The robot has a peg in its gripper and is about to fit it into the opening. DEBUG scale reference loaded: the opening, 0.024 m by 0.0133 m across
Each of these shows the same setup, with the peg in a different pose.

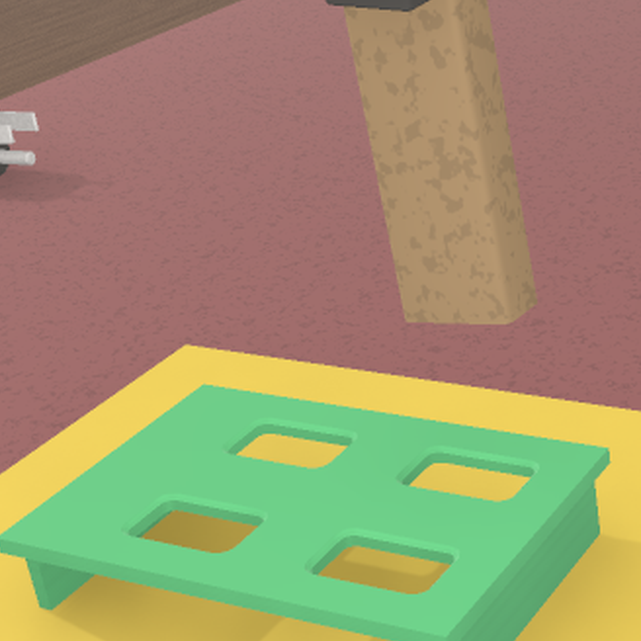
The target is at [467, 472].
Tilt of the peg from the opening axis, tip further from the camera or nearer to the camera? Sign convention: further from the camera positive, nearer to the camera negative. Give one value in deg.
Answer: -6
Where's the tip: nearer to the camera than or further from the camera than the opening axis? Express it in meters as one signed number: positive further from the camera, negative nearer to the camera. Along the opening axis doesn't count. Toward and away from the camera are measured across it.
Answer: 0.0103
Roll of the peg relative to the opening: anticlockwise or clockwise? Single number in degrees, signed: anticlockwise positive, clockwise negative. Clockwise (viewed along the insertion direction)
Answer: 0
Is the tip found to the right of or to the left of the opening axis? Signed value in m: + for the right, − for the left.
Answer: 0.0051

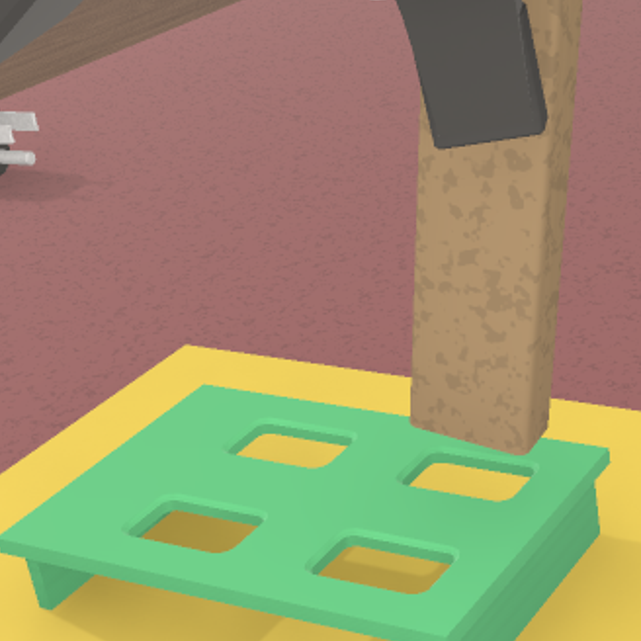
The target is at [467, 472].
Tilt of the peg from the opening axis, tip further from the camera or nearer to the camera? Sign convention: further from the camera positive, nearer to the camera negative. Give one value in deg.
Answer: 4
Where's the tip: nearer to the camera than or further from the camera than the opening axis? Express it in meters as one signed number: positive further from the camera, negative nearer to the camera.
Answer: -0.0072
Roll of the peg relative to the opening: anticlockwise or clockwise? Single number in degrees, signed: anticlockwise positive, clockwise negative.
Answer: 5
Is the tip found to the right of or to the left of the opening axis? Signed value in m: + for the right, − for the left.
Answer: 0.0035

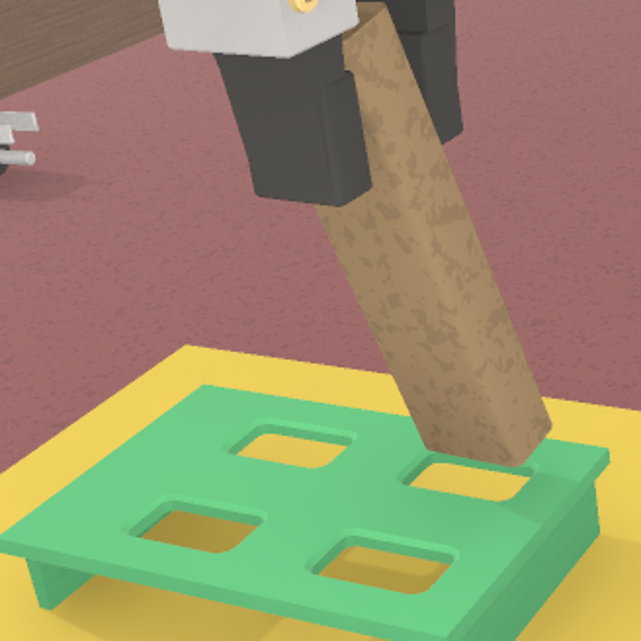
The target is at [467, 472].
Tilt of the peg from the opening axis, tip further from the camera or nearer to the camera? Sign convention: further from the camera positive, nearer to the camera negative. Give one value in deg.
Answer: 8
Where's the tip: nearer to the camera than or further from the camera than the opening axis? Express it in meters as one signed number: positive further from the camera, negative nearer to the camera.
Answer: -0.0039
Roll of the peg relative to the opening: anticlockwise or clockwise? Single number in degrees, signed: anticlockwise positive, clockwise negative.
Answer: -8
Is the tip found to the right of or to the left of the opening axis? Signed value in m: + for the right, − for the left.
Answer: 0.0049

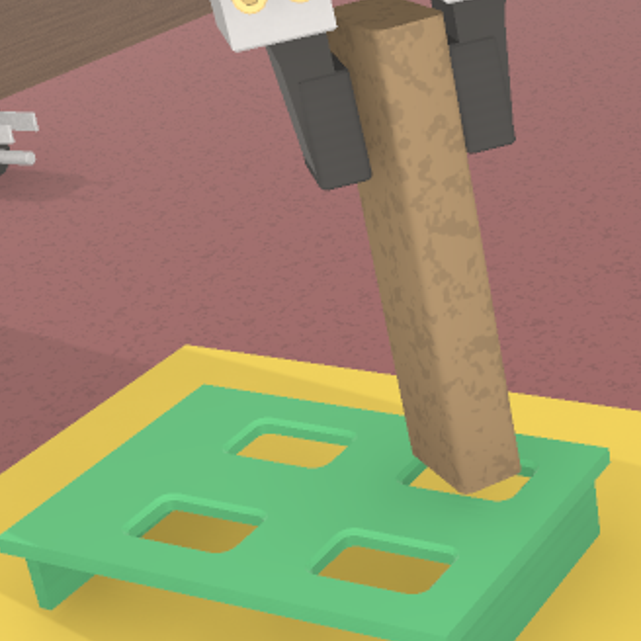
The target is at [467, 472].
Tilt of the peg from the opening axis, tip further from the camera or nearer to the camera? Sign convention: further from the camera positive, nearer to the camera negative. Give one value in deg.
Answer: -1
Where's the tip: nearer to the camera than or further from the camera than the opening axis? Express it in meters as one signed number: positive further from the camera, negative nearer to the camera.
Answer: -0.0001
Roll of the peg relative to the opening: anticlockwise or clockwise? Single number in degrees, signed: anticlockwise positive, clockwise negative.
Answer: -33
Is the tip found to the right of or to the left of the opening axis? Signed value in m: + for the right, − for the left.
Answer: 0.0000
